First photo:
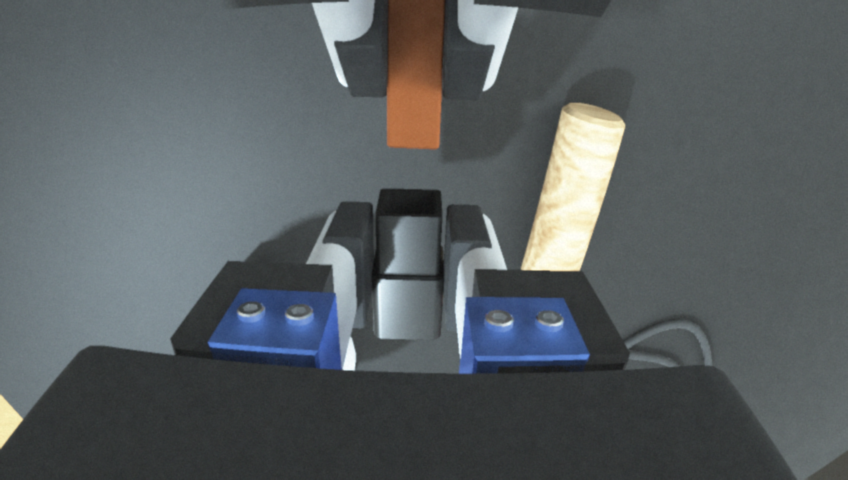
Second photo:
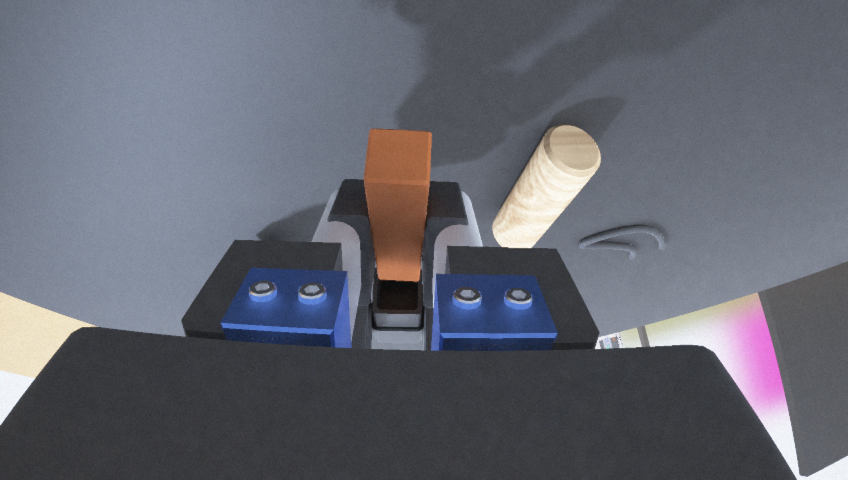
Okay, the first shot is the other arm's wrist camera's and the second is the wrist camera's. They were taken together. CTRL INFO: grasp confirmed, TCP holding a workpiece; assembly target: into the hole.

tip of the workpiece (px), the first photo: (414, 140)
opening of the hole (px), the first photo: (409, 201)
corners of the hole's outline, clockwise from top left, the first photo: (385, 190), (435, 191), (436, 214), (380, 213)
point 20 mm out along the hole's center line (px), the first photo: (411, 132)
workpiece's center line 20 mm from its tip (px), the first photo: (416, 68)
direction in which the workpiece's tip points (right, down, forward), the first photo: [-0.03, 0.84, 0.54]
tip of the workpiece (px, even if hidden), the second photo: (399, 261)
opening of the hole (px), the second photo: (397, 290)
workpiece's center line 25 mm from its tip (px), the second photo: (399, 232)
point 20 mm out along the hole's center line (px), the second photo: (396, 270)
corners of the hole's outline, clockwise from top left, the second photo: (377, 270), (418, 271), (417, 310), (376, 309)
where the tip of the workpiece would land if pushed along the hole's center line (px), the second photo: (400, 278)
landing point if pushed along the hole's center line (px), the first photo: (413, 195)

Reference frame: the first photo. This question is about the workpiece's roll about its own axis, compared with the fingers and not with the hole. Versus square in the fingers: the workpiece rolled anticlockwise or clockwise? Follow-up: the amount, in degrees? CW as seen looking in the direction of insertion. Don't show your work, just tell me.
2° clockwise

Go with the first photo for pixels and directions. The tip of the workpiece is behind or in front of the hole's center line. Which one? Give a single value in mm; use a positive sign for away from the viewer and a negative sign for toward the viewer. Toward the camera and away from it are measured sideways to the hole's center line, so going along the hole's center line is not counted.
4.4

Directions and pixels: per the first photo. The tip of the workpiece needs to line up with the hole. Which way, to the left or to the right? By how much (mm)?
0.9 mm left

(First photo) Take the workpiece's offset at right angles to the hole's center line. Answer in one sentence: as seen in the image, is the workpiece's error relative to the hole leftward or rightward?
Its error is rightward.

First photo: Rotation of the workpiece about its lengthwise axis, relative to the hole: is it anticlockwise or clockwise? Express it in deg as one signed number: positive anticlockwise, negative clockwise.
-2

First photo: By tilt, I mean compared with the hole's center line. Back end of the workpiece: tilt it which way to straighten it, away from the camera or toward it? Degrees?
Away from the camera, 3°

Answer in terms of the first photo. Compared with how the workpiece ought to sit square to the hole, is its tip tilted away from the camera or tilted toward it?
Away from the camera

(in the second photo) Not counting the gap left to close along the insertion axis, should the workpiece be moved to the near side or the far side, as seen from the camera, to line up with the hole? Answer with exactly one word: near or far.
near

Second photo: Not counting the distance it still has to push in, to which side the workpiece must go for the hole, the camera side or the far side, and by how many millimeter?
To the camera side, 4.4 mm.
